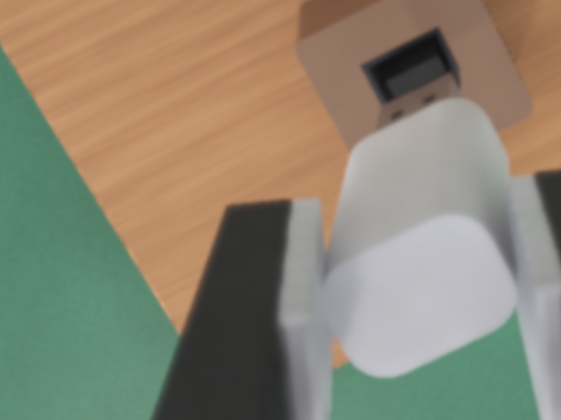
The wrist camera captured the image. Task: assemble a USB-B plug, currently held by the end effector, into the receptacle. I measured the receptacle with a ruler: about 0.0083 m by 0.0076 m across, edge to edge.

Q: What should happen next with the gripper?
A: Swing the USB-B plug's rear end 6° right and 3° to the far side, pivoting on its tip. Shift the USB-B plug 0.6 mm left and 0.5 mm to the near side. Then slide it straight in.
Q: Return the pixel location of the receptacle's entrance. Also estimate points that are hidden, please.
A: [417, 79]
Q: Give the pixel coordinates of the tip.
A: [431, 119]
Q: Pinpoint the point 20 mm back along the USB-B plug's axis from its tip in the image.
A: [425, 197]
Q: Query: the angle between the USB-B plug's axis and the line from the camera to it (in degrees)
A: 20
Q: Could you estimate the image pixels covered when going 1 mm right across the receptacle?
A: 9.1
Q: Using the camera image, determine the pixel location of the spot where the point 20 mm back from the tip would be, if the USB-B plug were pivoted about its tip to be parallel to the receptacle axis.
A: [451, 204]
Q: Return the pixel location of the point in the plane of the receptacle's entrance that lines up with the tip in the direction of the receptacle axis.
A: [423, 82]
